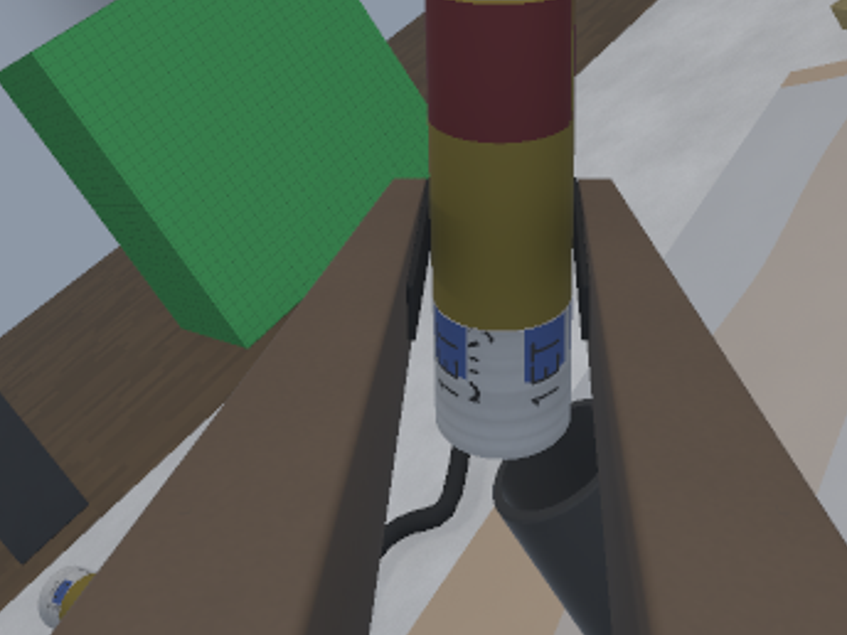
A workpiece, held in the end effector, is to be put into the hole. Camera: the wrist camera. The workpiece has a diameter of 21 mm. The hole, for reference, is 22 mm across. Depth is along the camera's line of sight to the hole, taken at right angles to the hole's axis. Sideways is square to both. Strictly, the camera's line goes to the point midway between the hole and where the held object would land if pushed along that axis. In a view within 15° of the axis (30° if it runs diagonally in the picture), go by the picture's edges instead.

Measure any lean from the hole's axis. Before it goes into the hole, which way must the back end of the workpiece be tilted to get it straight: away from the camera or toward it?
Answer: The back end must be tilted 14° away from the camera.
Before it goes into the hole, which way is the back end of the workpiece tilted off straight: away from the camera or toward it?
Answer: The back end is tilted 14° toward the camera.
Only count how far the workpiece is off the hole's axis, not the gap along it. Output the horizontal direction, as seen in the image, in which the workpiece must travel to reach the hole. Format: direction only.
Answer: right
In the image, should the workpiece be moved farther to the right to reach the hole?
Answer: Yes
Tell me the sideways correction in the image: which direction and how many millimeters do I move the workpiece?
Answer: Right, 4 mm
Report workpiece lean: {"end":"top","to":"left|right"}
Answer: {"end":"top","to":"right"}
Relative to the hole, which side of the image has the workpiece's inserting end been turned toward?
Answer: Left
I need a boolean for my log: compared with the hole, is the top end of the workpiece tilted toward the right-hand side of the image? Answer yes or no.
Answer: yes
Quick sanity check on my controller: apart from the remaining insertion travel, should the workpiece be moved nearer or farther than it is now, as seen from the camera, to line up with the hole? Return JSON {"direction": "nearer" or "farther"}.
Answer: {"direction": "farther"}
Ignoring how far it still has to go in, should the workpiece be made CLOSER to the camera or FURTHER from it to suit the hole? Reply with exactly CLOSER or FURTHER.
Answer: FURTHER
